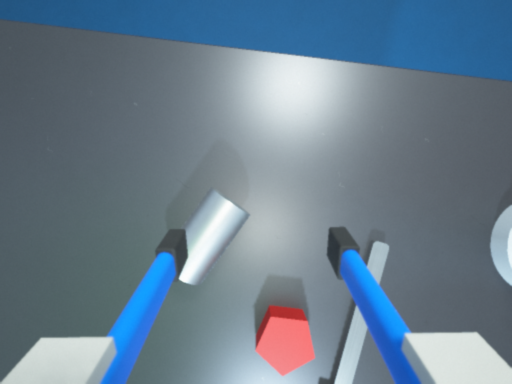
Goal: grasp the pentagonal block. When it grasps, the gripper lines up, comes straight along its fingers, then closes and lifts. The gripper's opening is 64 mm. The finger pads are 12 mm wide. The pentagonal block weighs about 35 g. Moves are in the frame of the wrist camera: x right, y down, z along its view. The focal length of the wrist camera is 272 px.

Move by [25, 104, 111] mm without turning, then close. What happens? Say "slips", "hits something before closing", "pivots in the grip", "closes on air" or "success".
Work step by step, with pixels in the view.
Open fingertips: [249, 339] and [323, 338]
Their height above the table: 13 mm
Way in: clear.
The fingers overlap it by 15 mm from their tips.
Width at the pads: 48 mm
Once gripped, the pads press on it head-on.
Weight: about 35 g
Center of mass: [284, 337]
The pads can hold that.
Answer: success
